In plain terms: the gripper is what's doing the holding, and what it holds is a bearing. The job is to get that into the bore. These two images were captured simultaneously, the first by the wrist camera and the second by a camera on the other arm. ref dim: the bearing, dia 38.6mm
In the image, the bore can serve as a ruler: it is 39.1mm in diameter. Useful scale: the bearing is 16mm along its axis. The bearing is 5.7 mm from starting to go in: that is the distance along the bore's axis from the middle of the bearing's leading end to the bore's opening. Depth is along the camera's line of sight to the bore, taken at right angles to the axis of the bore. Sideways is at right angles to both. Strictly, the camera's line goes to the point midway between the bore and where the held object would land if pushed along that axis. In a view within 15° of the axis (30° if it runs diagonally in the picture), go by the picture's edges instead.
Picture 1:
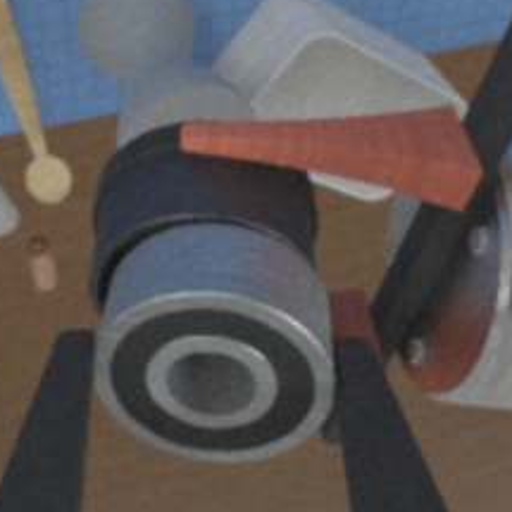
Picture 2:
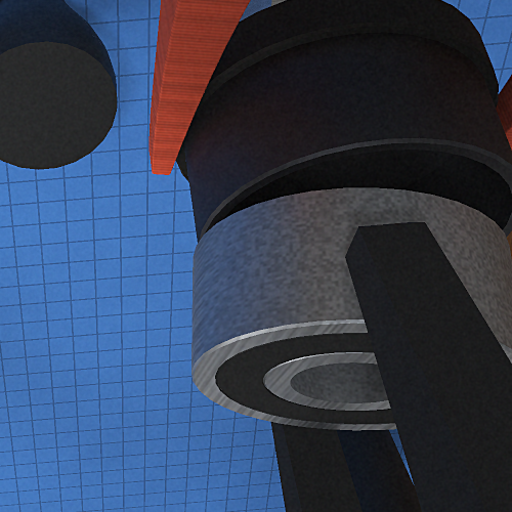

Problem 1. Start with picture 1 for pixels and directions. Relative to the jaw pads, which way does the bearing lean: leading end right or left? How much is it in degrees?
Right, 6 degrees

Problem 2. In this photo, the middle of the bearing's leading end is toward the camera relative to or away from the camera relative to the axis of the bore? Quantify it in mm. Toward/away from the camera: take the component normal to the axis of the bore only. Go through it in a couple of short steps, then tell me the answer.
Picture 1: leading end at (217, 310), bore at (202, 297)
Picture 2: leading end at (343, 263), bore at (356, 235)
Let g be the gap along the axis, d the offset away from picture 1's camera, and s the offset to the right in picture 1
s ≈ 2.7 mm
In picture 1 it looks 2.2 mm out along the axis: 0.78 g + 0.63 d - 0.01 s = 2.2
In picture 2 it looks -2.4 mm across the axis (right is positive): 0.95 d + 0.32 s = -2.4
Solving: g = 5.6 mm, d = -3.4 mm
Answer: Toward, 3.4 mm

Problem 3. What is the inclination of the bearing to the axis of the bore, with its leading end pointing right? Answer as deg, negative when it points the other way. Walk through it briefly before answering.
Leading end at (217, 310)
10 mm back along its center line: (213, 354)
If it were straight, that would be at (217, 359)
The difference has a component of 3.8 px left
At about 6.05 px/mm, that's 3.8 / 6.05 = 0.6 mm
Its back end leans asin(0.6 / 10) = 3° that way, so its leading end points right
Answer: 3

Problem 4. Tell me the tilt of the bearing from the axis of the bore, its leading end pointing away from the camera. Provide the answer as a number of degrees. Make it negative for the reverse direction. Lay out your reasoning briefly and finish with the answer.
Leading end at (217, 310)
10 mm back along its center line: (213, 354)
If it were straight, that would be at (217, 359)
The difference has a component of 4.5 px toward the camera
At about 3.66 px/mm, that's 4.5 / 3.66 = 1.2 mm
Its back end leans asin(1.2 / 10) = 7° that way, so its leading end points away from the camera
Answer: 7

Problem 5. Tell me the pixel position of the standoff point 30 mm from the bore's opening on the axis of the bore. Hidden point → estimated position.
(199, 451)

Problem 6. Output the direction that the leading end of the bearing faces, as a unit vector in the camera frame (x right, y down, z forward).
[0.13, -0.49, 0.86]

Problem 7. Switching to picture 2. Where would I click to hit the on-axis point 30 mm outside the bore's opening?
(412, 453)

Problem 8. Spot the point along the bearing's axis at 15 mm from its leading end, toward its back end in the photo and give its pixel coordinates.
(352, 373)

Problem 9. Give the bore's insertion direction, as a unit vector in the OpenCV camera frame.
[-0.01, -0.82, 0.57]

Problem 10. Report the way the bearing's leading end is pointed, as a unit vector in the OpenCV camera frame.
[0.10, -0.86, 0.50]

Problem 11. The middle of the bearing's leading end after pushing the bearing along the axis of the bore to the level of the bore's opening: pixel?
(334, 226)

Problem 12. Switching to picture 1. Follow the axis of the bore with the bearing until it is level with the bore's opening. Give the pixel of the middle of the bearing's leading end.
(217, 285)

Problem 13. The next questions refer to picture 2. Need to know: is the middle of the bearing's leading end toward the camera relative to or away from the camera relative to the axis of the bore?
Toward

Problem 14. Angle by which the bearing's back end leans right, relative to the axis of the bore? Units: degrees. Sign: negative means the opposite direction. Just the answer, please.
-8

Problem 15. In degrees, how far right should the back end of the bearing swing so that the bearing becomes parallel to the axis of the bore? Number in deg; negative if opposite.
8
